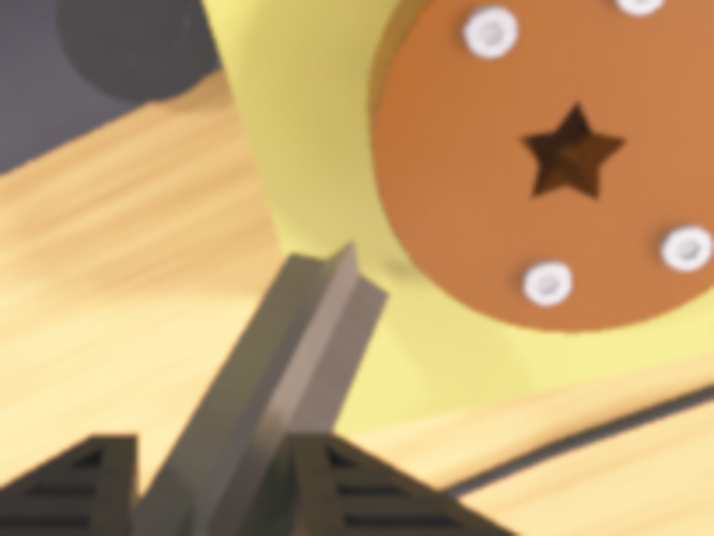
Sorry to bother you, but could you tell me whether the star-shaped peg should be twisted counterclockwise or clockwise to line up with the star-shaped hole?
Counterclockwise

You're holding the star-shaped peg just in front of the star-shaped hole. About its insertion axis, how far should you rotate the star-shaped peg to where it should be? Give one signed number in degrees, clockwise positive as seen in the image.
-17°

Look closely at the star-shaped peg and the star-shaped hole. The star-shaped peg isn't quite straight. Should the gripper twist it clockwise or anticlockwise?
anticlockwise

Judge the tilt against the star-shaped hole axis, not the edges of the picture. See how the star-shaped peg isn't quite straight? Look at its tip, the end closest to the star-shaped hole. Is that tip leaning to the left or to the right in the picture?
Right

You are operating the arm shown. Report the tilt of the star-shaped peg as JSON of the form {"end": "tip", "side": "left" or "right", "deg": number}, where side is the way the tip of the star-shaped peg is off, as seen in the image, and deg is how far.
{"end": "tip", "side": "right", "deg": 12}

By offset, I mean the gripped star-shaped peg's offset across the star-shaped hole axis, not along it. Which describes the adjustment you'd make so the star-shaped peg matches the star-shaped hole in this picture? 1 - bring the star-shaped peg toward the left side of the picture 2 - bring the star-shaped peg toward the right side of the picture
2

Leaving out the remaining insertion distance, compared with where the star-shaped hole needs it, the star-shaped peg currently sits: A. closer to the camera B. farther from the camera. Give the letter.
B
